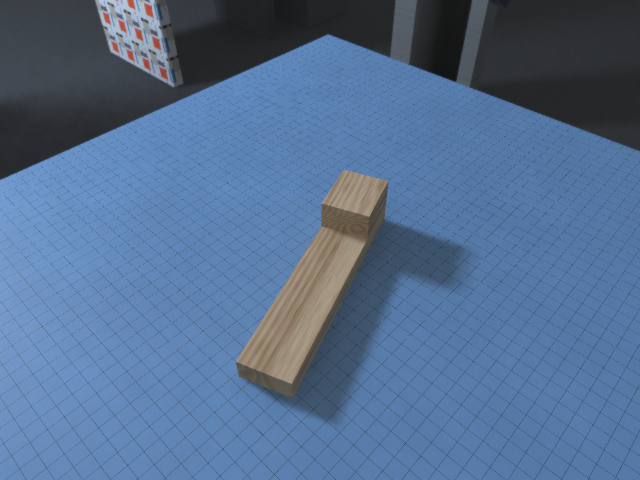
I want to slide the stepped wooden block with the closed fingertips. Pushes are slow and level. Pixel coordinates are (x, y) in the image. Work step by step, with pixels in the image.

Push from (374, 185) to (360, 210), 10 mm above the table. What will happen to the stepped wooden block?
Center of mass: (330, 258)
The line of the push goes through the center of mass.
That leaves almost no lever to turn it.
Answer: It slides along with almost no turn.
